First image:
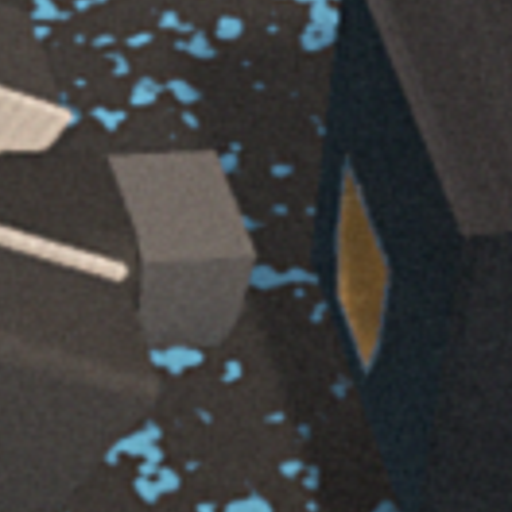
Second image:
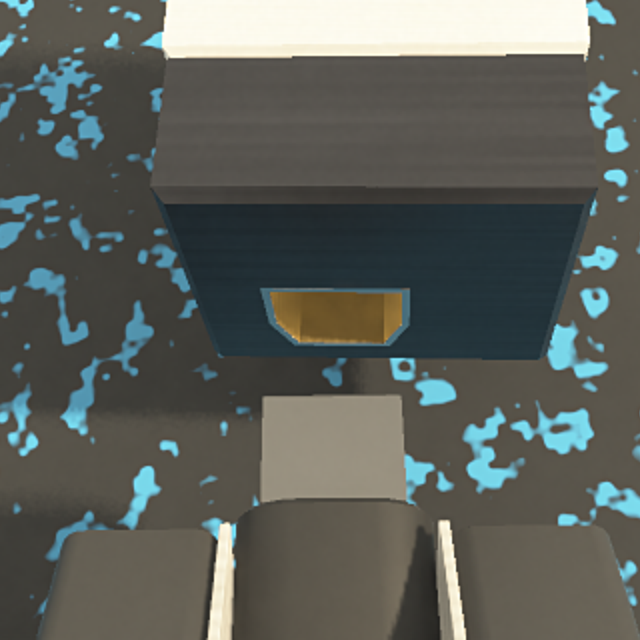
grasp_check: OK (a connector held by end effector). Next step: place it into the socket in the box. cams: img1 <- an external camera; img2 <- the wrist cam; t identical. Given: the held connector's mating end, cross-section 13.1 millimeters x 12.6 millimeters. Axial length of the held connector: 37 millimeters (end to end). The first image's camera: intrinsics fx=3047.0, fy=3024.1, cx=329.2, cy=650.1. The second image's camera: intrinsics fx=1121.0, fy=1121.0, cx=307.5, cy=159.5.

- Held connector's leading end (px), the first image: (222, 256)
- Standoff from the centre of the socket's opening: 12.7 mm
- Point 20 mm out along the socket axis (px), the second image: (332, 513)
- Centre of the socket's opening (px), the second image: (338, 318)
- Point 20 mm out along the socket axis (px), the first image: (137, 302)
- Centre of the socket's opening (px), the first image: (359, 275)
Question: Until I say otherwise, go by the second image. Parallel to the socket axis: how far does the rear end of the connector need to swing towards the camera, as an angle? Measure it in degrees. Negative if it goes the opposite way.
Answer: -8
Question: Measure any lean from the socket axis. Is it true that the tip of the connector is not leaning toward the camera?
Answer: Yes
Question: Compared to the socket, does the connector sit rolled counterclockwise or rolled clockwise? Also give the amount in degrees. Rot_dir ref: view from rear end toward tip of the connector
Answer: Clockwise, 3°
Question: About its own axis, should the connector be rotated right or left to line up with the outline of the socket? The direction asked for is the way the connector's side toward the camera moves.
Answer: Left
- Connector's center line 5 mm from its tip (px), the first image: (167, 260)
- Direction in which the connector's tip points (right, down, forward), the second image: [0.00, -0.79, 0.62]
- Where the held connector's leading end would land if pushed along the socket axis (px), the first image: (364, 239)
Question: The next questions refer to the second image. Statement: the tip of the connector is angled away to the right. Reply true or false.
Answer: false
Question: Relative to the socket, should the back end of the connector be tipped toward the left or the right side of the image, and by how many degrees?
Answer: Toward the left side, 3 degrees
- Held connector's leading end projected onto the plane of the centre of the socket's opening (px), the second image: (336, 302)
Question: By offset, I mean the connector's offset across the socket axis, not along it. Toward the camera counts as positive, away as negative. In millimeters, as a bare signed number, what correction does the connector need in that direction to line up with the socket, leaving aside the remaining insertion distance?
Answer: -4.2
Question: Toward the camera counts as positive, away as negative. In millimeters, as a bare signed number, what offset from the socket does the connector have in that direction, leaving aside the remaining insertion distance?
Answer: 4.2
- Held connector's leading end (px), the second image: (332, 424)
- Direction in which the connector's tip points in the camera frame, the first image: [0.93, -0.11, 0.35]
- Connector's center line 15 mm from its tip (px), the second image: (335, 584)
